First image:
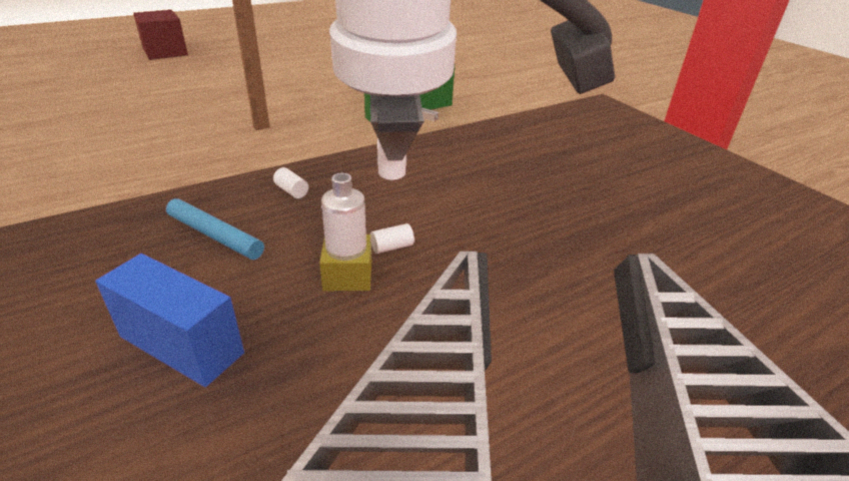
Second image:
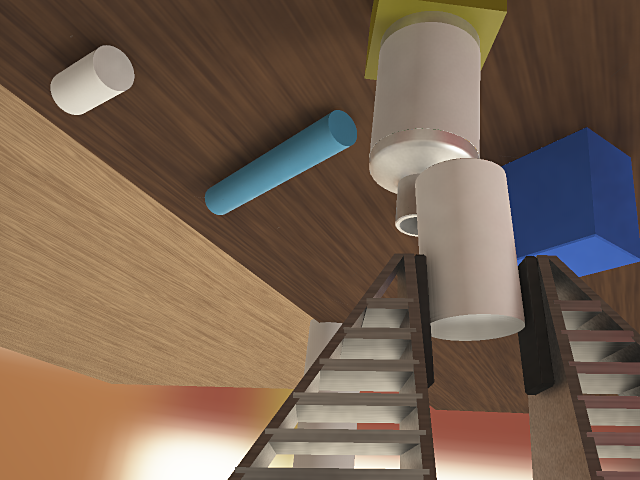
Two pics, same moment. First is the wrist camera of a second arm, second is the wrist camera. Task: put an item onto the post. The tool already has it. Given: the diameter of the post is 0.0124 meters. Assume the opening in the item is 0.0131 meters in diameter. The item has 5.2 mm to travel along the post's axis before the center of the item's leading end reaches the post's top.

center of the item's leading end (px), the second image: (459, 180)

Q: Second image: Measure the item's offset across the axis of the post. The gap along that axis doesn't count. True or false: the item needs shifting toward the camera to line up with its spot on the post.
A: False
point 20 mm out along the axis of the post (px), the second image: (416, 302)

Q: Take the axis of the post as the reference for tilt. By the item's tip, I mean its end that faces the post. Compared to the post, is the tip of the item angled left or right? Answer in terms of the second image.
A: Left.

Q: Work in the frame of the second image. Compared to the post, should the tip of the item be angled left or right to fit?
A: Right.
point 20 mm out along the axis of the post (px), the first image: (339, 149)
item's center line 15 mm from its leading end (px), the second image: (466, 250)
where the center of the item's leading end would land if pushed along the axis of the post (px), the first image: (392, 179)
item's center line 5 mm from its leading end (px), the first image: (392, 165)
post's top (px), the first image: (341, 177)
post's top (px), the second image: (420, 226)

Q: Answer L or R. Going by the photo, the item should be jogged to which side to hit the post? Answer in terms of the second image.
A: L

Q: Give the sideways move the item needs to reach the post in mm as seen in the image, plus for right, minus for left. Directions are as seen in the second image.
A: -8 mm
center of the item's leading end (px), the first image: (392, 172)
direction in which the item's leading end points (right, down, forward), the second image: [0.01, -0.92, 0.40]
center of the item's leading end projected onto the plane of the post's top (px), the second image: (460, 157)
